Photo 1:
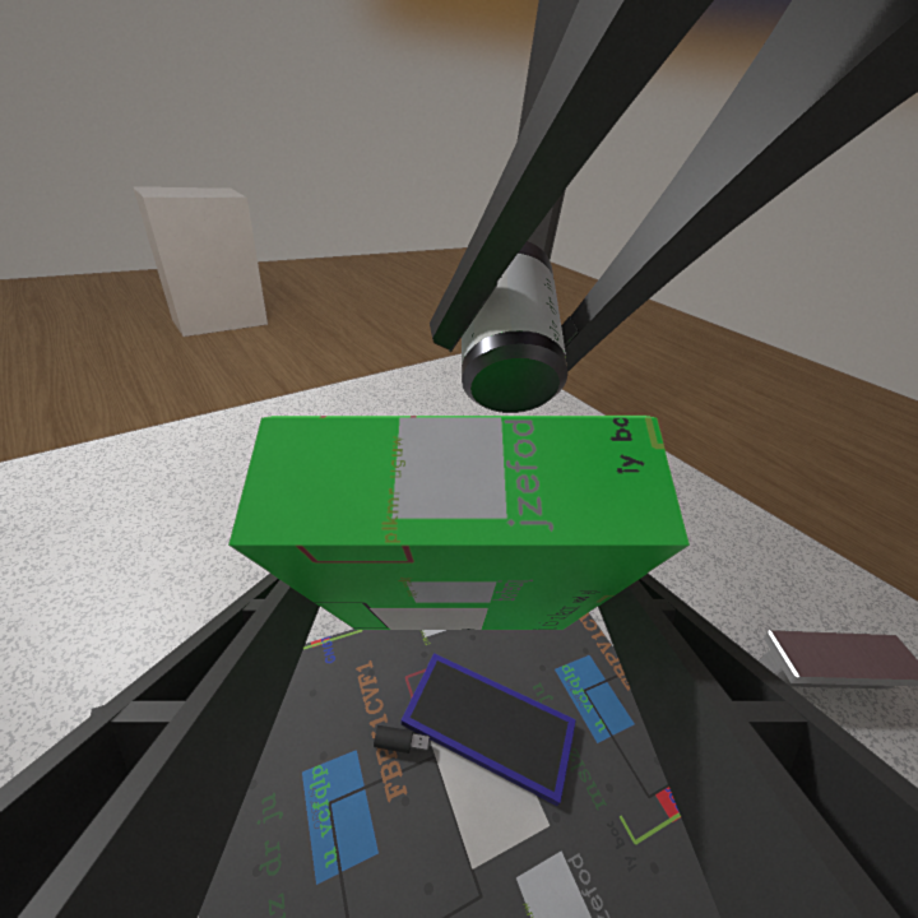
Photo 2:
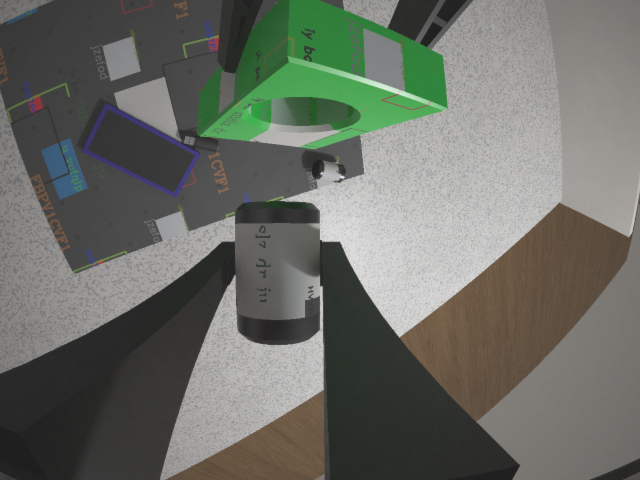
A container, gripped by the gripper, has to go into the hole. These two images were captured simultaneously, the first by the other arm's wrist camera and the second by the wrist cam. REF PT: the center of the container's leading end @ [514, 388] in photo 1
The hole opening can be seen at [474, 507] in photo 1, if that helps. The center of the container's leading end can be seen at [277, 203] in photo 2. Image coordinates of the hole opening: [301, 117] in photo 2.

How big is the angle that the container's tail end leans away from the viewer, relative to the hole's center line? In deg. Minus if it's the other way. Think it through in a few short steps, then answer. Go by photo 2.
If it were straight, the container would be seen about 86° from end-on
It's seen about 86° from end-on
Its tail end leans 86 - 86 = 0°
Answer: 0

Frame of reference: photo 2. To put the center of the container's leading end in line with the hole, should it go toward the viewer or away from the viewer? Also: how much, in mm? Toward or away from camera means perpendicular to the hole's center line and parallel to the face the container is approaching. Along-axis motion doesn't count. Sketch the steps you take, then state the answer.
Photo 2: leading end at [277, 203], hole at [301, 117]
Photo 1: leading end at [514, 388], hole at [474, 507]
Let g be the gap along the axis, d the offset away from photo 2's camera, and s the offset to the right in photo 2
s ≈ -6.7 mm
In photo 2 it looks 24.0 mm out along the axis: 0.95 g + 0.3 d + 0.01 s = 24.0
In photo 1 it looks 26.5 mm out along the axis: 0.92 g - 0.33 d + 0.2 s = 26.5
Solving: g = 27.6 mm, d = -7.3 mm
Answer: away, 7.3 mm
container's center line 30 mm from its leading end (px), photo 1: [507, 294]
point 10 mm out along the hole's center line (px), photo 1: [473, 463]
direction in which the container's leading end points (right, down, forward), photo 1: [0.00, 0.88, -0.48]
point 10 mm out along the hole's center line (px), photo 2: [301, 148]
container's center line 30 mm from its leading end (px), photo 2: [278, 309]
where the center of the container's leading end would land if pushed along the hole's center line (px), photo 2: [278, 110]
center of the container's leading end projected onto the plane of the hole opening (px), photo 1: [523, 501]

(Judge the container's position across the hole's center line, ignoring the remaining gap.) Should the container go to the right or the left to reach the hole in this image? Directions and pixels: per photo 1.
The left

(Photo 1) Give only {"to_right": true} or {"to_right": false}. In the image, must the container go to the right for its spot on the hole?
{"to_right": false}
